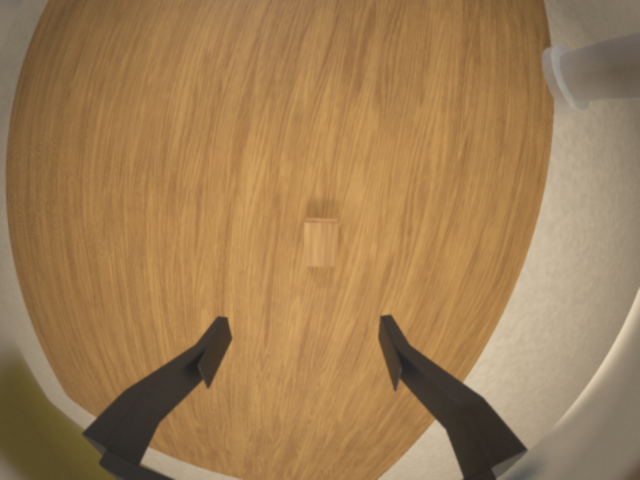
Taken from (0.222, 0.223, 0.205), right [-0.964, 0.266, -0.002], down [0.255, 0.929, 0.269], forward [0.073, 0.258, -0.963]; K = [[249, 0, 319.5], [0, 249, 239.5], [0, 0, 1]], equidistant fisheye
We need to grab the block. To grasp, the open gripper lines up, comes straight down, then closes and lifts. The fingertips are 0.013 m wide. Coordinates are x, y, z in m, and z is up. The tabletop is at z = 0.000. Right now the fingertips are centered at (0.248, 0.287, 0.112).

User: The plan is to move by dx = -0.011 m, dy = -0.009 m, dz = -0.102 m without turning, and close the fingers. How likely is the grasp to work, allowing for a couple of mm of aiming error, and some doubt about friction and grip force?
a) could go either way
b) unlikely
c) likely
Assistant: c
